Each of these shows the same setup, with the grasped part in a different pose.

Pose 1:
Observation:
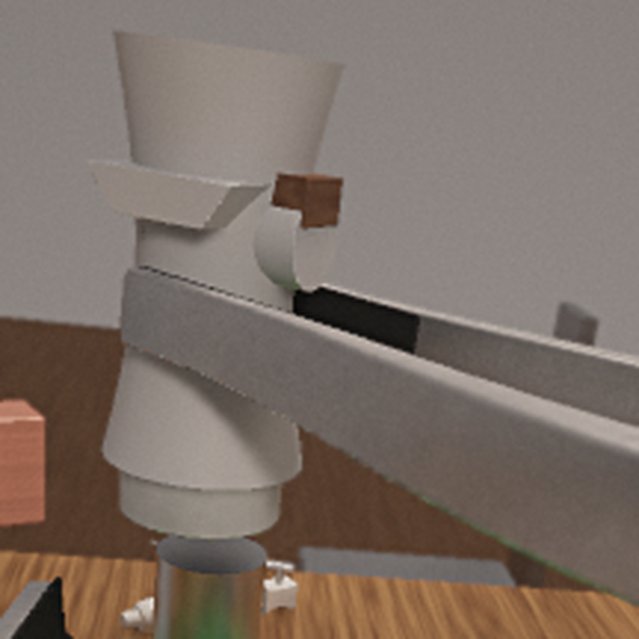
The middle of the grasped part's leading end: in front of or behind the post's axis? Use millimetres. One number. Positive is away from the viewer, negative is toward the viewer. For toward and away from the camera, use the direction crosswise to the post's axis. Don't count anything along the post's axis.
1.8
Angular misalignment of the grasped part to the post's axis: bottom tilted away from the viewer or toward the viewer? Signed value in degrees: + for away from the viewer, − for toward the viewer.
0
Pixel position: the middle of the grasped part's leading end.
x=200, y=509
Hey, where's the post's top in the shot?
x=212, y=551
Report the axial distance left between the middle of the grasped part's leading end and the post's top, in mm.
6.5

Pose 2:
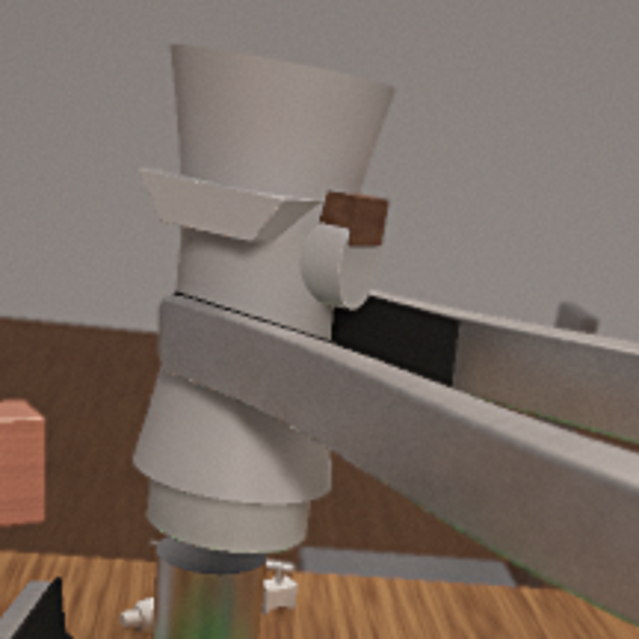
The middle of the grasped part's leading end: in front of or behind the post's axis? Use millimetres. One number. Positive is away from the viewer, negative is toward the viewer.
-0.5
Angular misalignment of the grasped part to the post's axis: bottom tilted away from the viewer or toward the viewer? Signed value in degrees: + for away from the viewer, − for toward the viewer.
-2
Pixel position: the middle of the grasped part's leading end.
x=227, y=524
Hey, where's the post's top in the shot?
x=212, y=551
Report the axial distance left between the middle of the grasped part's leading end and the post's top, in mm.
5.2

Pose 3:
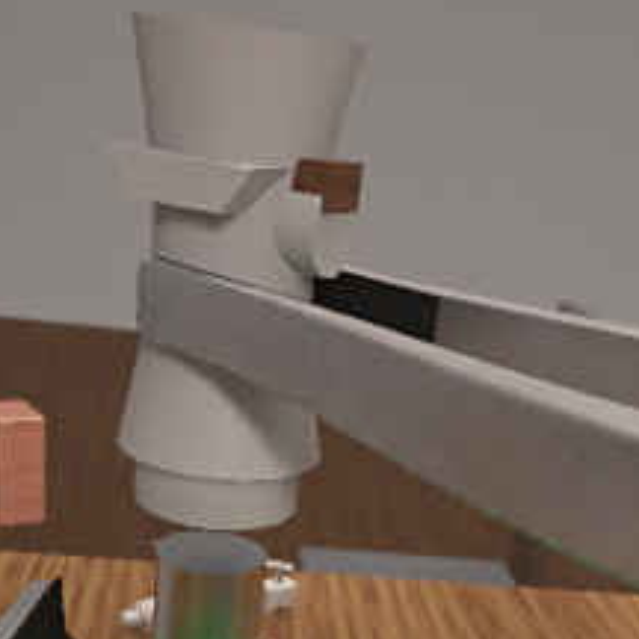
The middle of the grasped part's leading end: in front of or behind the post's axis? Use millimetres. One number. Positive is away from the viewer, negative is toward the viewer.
0.0
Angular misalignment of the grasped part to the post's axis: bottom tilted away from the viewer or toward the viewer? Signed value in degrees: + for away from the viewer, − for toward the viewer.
0
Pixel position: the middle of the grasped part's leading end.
x=215, y=500
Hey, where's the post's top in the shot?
x=212, y=551
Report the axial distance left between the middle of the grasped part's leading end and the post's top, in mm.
8.8

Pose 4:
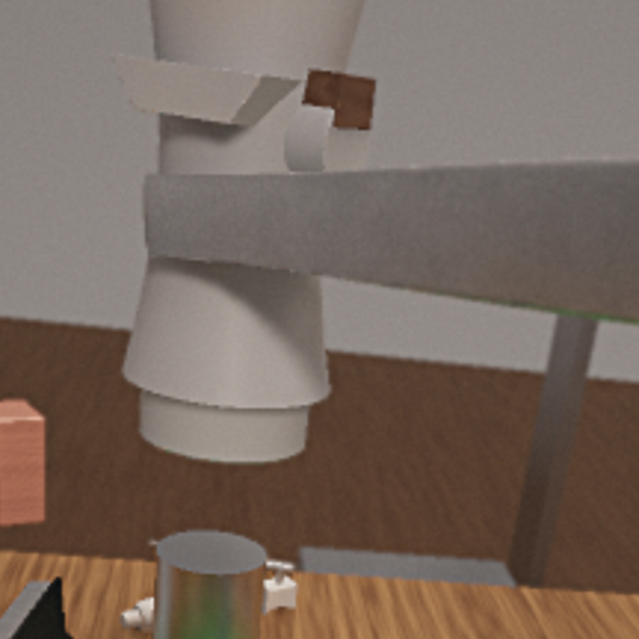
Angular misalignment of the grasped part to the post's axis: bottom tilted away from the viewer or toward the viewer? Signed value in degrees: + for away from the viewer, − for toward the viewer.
0
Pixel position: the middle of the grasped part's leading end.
x=223, y=436
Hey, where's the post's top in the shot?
x=212, y=551
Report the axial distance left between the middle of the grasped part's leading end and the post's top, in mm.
19.4

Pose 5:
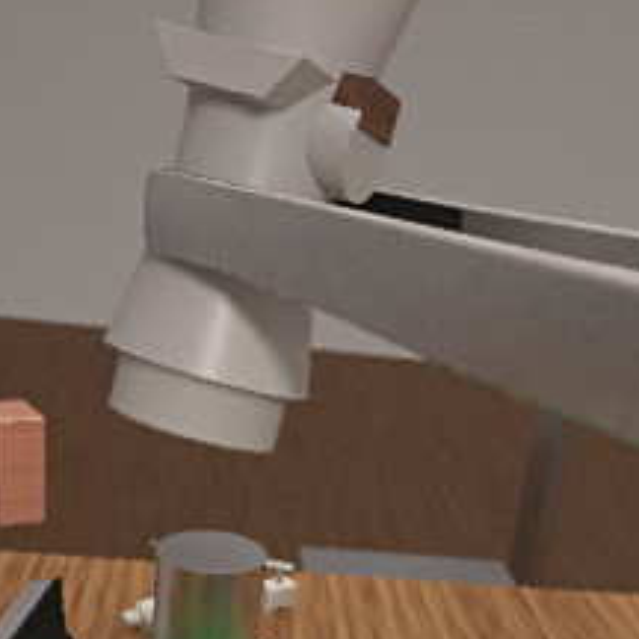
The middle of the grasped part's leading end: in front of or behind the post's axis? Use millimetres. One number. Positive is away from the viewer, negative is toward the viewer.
-1.6
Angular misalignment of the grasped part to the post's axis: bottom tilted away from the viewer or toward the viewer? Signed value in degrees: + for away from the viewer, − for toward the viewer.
-9
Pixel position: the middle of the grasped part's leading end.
x=192, y=426
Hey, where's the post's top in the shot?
x=212, y=551
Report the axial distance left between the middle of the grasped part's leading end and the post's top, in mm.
21.1

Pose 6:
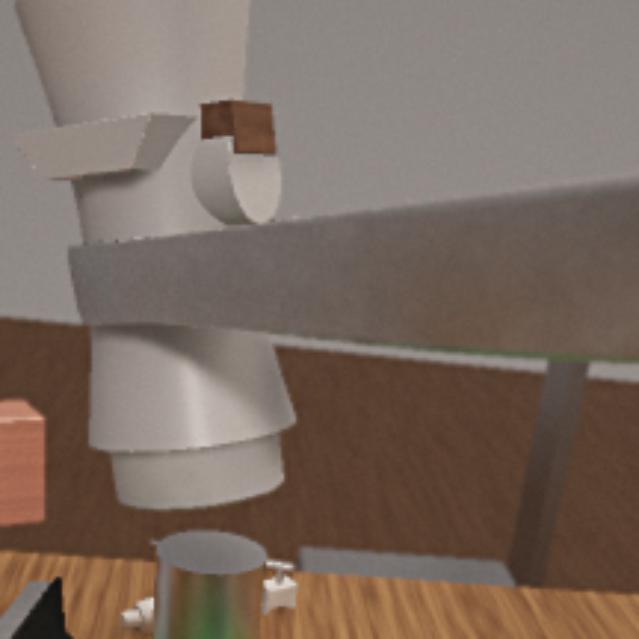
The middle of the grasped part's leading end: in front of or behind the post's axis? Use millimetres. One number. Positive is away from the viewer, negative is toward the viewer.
-4.5
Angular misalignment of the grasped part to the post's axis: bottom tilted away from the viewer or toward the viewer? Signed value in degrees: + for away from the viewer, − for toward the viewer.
-7
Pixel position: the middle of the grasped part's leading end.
x=201, y=488
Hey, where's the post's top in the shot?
x=212, y=551
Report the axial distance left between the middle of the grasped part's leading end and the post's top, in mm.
12.2

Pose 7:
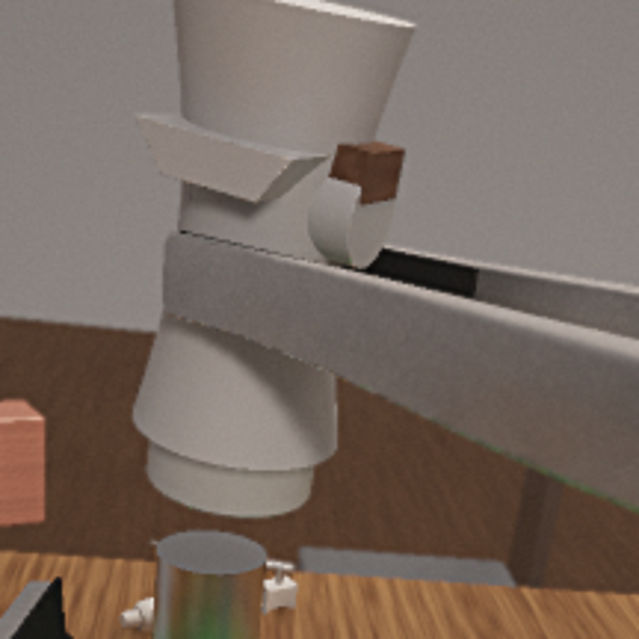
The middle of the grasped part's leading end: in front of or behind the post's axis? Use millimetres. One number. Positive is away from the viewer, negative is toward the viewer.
-2.1
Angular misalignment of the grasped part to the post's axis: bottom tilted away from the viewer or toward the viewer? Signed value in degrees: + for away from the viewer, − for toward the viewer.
5
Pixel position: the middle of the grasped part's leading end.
x=229, y=480
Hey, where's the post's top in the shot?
x=212, y=551
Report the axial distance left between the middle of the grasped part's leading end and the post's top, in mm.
13.2

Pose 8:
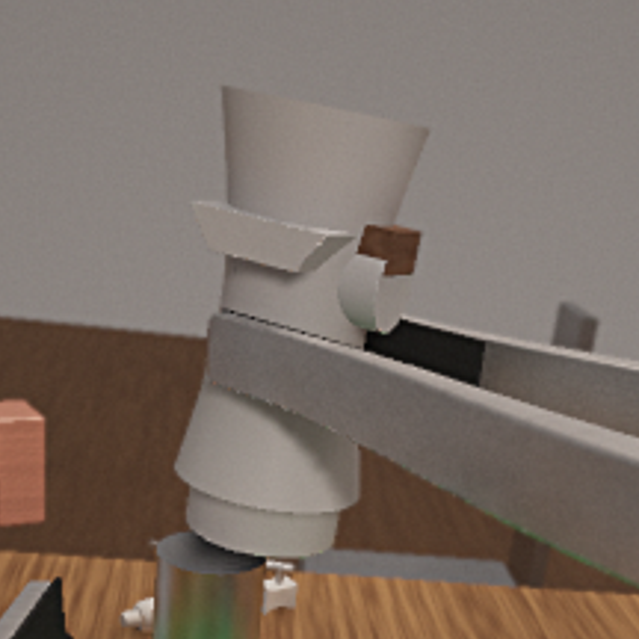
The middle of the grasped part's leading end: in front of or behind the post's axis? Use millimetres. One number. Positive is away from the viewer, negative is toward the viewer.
9.6
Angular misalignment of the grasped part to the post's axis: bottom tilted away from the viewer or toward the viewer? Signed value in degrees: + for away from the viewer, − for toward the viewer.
-1
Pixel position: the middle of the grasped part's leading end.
x=260, y=528
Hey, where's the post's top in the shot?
x=212, y=551
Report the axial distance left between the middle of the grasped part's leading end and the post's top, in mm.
0.9
